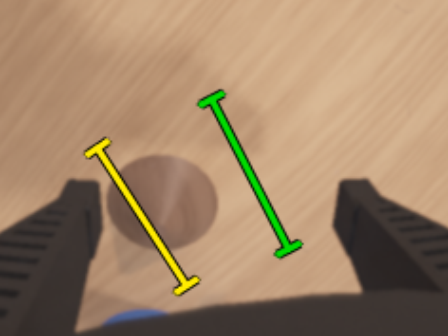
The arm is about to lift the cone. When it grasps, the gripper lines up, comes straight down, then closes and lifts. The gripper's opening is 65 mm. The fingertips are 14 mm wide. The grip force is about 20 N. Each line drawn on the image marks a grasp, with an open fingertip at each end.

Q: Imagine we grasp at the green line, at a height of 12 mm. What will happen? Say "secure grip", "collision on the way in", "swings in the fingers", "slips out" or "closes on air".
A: closes on air
